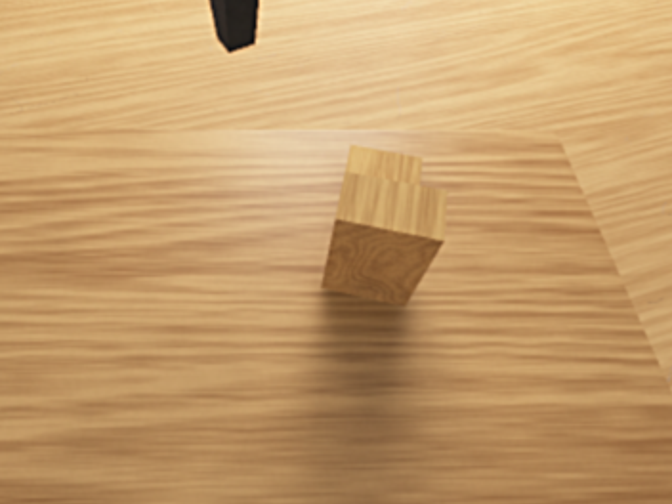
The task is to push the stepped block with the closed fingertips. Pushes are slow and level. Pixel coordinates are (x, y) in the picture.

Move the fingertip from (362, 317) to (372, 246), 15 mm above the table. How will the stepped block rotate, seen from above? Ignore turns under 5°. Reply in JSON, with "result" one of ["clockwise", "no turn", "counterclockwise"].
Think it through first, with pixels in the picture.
In the picture, it goes mostly up.
The center of mass is at (377, 231). Projected to the push's height, it's at (373, 243).
The push's line passes through the center of mass.
Pushing up, through the center of mass, slides it with almost no turn.
Answer: {"result": "no turn"}
